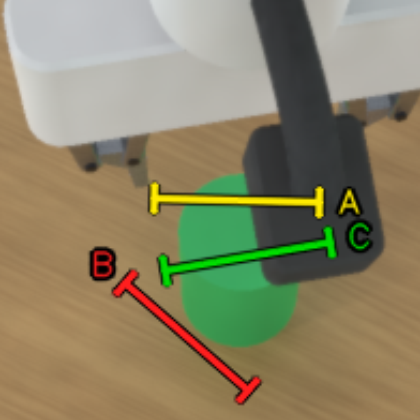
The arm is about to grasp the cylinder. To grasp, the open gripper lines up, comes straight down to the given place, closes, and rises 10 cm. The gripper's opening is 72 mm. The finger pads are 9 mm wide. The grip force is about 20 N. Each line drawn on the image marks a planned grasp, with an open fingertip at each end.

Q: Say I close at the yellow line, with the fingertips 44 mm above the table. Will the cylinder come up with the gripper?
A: No
